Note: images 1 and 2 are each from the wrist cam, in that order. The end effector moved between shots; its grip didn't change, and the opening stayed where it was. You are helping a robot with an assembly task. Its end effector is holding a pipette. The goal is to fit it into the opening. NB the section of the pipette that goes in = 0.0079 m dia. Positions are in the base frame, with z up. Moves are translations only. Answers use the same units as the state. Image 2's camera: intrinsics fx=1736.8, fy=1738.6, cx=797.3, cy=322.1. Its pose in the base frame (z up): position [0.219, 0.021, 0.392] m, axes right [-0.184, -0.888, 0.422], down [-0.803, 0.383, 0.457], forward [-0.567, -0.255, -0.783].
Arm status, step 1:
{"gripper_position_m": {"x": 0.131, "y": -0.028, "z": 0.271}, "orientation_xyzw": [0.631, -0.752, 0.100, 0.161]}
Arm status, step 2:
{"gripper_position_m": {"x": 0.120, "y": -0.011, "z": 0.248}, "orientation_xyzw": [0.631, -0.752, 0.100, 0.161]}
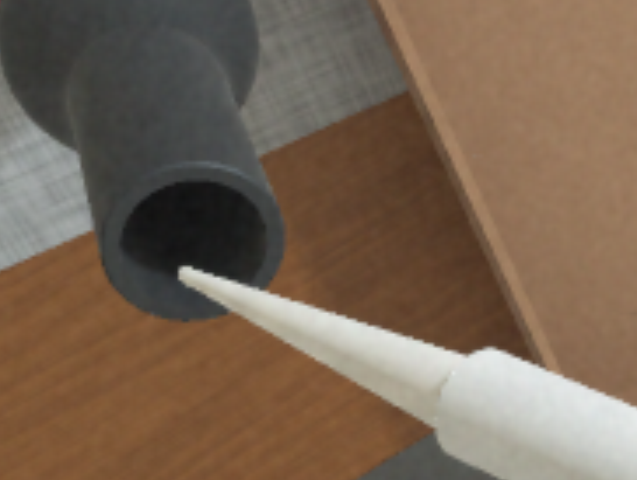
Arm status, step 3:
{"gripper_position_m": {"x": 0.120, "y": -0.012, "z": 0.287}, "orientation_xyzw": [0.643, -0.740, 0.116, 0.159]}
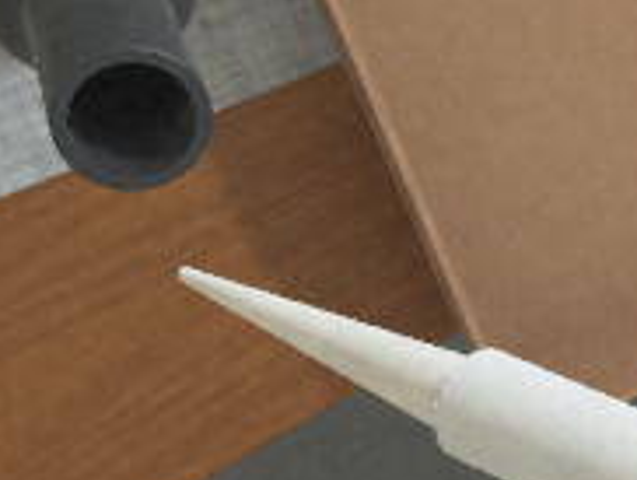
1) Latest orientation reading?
[0.643, -0.740, 0.116, 0.159]
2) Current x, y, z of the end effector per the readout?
{"x": 0.120, "y": -0.012, "z": 0.287}
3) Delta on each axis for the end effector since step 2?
{"x": 0.000, "y": -0.001, "z": 0.039}
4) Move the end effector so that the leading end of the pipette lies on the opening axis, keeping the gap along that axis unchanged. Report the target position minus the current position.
{"x": 0.001, "y": 0.000, "z": 0.000}
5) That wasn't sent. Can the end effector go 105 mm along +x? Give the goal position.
{"x": 0.225, "y": -0.012, "z": 0.287}
